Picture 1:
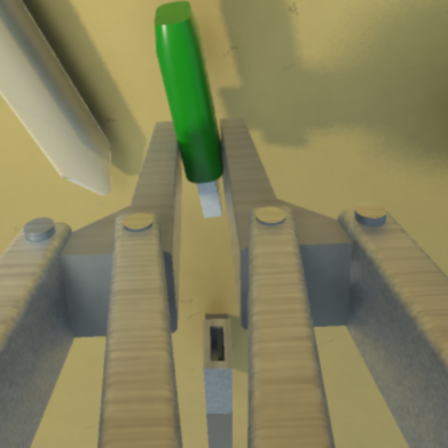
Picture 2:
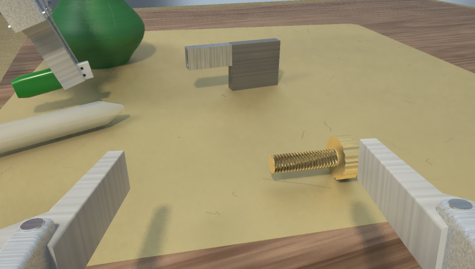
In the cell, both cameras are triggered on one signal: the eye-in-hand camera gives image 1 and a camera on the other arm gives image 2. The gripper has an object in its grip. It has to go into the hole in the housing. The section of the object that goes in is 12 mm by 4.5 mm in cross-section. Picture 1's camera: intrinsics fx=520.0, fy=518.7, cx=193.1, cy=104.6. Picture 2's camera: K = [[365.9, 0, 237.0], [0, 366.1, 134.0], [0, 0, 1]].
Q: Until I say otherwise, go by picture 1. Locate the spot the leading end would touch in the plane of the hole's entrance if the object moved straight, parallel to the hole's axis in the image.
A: (217, 340)
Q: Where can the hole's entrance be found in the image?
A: (217, 342)
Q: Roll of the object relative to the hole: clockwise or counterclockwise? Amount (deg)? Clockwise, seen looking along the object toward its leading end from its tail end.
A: 2° counterclockwise
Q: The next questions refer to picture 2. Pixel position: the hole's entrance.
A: (186, 58)
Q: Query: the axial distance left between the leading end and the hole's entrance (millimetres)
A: 72.4
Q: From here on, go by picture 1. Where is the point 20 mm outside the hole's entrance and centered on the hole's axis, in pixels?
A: (216, 312)
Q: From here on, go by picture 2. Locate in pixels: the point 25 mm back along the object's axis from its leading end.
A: (55, 78)
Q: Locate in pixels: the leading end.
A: (90, 68)
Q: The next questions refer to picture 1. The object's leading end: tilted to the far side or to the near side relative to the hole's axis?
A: near side
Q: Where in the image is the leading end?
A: (212, 201)
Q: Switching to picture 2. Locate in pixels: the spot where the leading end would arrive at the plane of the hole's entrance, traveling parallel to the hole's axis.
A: (186, 59)
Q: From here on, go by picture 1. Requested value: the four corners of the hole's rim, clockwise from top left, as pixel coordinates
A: (209, 325), (223, 325), (224, 361), (210, 361)
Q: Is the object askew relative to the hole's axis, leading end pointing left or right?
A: right
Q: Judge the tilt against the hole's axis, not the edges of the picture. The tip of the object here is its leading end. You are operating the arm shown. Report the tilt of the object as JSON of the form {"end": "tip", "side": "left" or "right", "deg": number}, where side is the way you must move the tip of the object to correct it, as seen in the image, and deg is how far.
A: {"end": "tip", "side": "left", "deg": 8}
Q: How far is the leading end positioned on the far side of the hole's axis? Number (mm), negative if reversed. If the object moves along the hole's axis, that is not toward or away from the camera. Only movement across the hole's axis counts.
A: 0.8
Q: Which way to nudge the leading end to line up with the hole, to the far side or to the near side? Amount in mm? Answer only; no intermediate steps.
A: 0.8 mm to the near side
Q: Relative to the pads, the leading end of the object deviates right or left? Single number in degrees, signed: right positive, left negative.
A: 8
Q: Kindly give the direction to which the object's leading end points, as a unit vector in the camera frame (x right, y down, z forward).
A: [0.18, 0.84, 0.51]
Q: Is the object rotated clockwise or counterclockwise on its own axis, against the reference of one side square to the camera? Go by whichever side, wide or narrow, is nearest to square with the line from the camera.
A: clockwise
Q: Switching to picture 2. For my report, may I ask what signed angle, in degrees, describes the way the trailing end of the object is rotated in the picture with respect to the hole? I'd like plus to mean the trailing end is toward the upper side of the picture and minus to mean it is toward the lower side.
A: -10°
